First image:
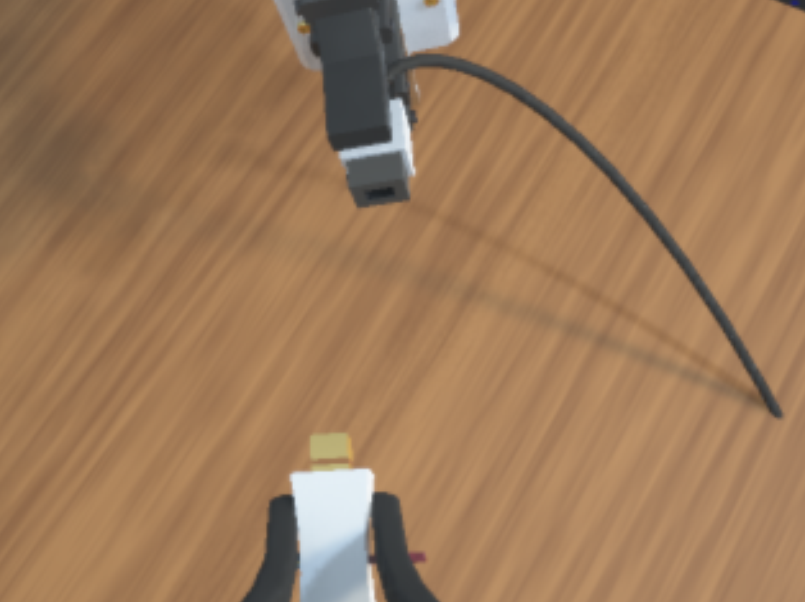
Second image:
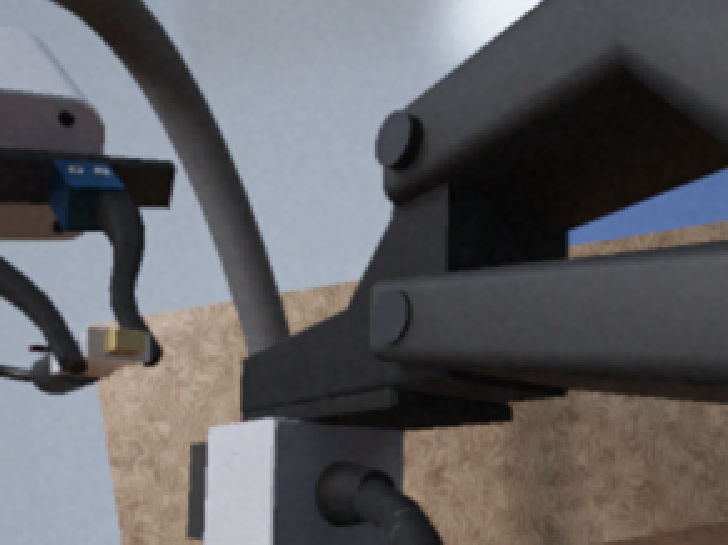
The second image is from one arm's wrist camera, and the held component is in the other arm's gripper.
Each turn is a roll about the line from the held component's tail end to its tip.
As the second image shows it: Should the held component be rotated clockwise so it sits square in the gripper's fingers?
No
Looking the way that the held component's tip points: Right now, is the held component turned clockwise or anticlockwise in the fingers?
Anticlockwise
